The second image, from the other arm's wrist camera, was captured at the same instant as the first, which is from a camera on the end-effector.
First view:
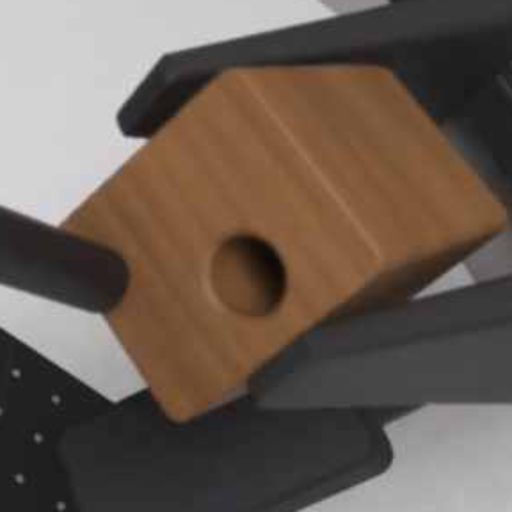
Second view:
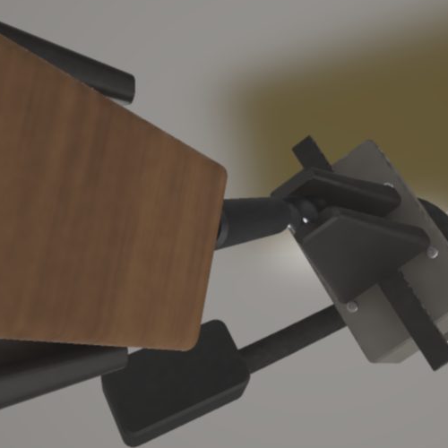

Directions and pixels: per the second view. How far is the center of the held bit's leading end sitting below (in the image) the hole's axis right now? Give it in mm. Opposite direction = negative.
-13.7
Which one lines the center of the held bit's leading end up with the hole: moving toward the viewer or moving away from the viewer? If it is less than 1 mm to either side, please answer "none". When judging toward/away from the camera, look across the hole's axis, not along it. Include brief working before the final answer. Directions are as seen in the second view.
The second view: leading end at [201, 226], hole at [103, 279]
The first view: leading end at [103, 281], hole at [243, 277]
Let g be the gap along the axis, d the offset away from the second view's camera, and s the offset downward in the second view
s ≈ -13.7 mm
In the second view it looks 13.8 mm out along the axis: 0.64 g - 0.76 d - 0.07 s = 13.8
In the first view it looks -4.9 mm across the axis (down is positive): -0.46 d + 0.89 s = -4.9
Solving: g = 1.2 mm, d = -15.9 mm
Answer: Away
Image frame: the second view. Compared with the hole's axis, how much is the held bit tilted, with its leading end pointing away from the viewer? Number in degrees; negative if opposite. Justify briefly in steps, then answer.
Leading end at [201, 226]
50 mm back along its center line: [274, 215]
If it were straight, that would be at [308, 269]
The difference has a component of 43.0 px away from the viewer
At about 3.64 px/mm, that's 43.0 / 3.64 = 11.8 mm
Its rear end leans asin(11.8 / 50) = 14° that way, so its leading end points toward the viewer
Answer: -14
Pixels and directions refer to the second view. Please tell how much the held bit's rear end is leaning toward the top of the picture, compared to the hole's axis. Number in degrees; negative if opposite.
12
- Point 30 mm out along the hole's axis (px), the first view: [118, 314]
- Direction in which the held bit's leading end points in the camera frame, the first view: [0.60, 0.30, 0.74]
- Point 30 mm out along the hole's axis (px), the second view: [192, 297]
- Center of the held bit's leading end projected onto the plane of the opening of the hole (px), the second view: [197, 225]
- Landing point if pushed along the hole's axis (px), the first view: [109, 280]
